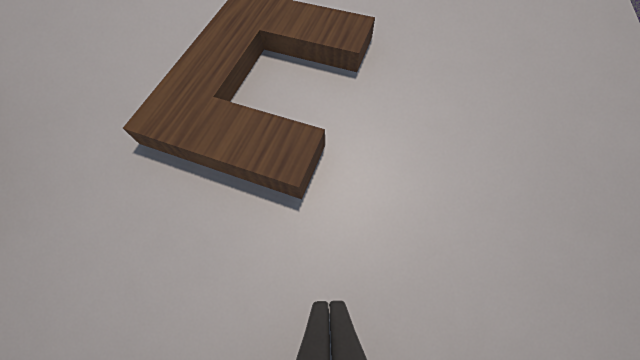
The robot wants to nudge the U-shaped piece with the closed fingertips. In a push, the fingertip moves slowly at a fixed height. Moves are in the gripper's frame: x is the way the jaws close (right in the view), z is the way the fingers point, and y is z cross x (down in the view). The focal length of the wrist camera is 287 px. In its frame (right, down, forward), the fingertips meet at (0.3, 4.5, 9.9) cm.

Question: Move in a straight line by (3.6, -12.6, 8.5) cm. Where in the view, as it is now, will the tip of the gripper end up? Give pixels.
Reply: (379, 20)

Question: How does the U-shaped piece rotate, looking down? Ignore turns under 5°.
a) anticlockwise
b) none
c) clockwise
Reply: b
